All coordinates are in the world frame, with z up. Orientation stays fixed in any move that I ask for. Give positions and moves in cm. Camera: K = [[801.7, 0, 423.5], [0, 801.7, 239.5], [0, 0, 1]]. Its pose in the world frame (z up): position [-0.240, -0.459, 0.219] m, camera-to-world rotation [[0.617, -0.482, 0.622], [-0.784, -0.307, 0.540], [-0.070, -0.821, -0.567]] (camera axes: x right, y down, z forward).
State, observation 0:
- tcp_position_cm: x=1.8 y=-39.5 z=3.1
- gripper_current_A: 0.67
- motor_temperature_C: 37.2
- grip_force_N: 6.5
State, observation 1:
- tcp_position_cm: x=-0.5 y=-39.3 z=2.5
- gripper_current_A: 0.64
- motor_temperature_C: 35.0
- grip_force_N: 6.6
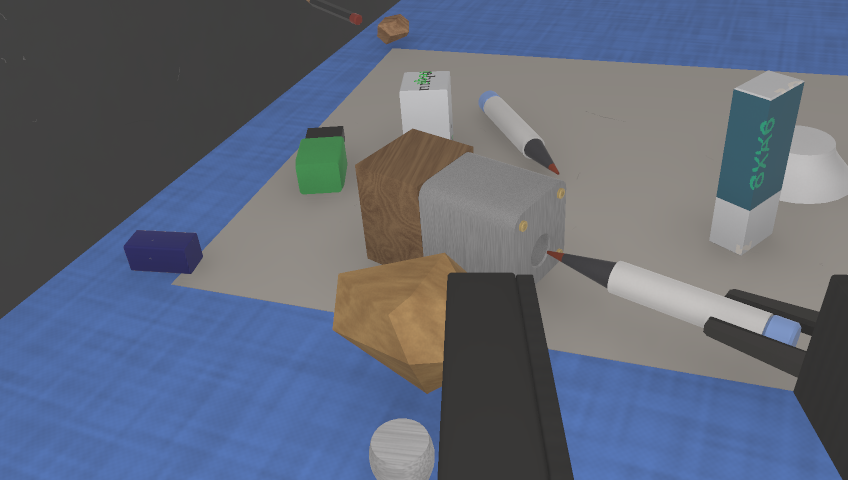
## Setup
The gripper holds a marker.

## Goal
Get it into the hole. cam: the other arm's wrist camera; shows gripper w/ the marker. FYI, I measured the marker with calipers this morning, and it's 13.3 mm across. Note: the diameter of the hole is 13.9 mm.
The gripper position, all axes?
x=-0.5 y=-39.3 z=2.5

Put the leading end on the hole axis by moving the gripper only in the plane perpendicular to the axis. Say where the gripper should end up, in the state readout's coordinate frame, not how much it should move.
x=-0.6 y=-39.3 z=2.5

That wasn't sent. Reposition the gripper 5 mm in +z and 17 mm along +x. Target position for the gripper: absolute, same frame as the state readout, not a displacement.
x=1.2 y=-39.3 z=3.0
